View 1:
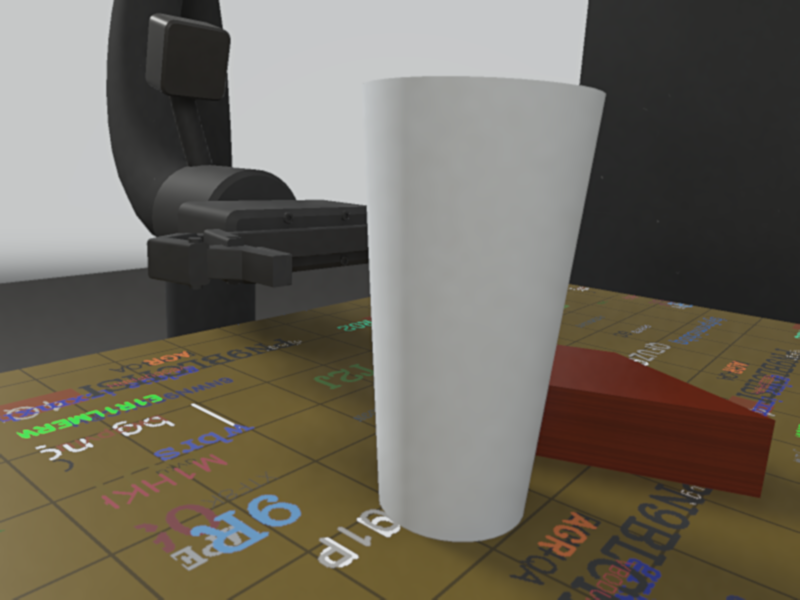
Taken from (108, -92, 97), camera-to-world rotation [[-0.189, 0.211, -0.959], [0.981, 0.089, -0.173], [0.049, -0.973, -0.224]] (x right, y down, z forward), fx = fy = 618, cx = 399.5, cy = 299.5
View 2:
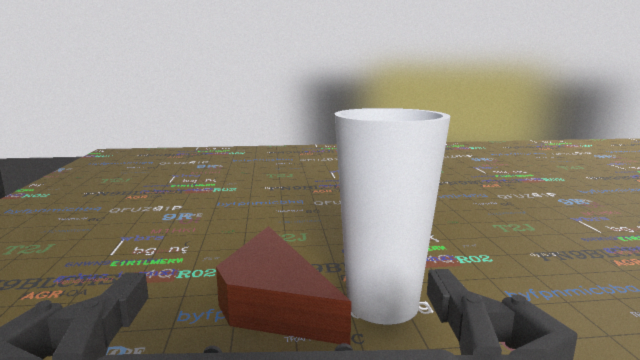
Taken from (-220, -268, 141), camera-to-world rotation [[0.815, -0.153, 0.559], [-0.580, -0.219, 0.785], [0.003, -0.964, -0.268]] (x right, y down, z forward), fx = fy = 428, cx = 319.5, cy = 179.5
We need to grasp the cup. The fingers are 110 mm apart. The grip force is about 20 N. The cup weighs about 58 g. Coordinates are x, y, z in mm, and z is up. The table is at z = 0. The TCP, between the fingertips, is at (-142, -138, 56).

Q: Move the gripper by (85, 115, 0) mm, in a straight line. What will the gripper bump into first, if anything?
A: The cup
